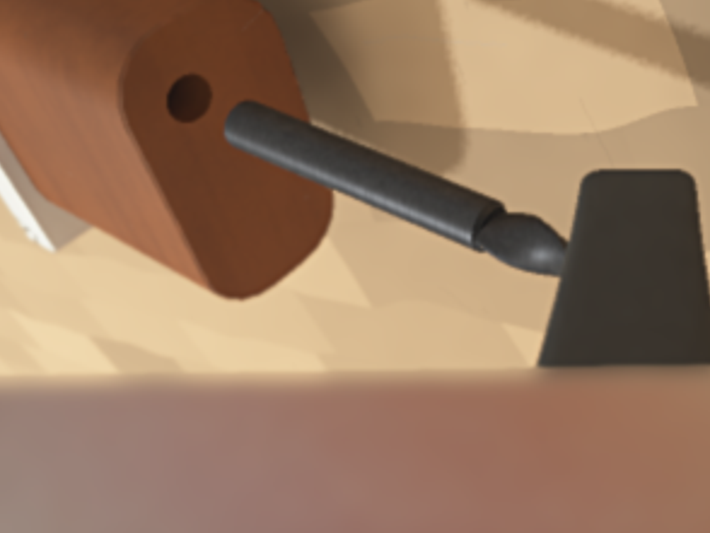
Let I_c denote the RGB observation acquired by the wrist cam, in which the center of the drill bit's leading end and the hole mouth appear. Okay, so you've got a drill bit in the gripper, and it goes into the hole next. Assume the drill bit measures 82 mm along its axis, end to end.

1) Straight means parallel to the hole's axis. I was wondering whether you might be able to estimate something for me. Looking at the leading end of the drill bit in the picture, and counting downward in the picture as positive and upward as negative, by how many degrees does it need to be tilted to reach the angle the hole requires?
-2°
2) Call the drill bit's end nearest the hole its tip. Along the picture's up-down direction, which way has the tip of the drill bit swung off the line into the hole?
Downward
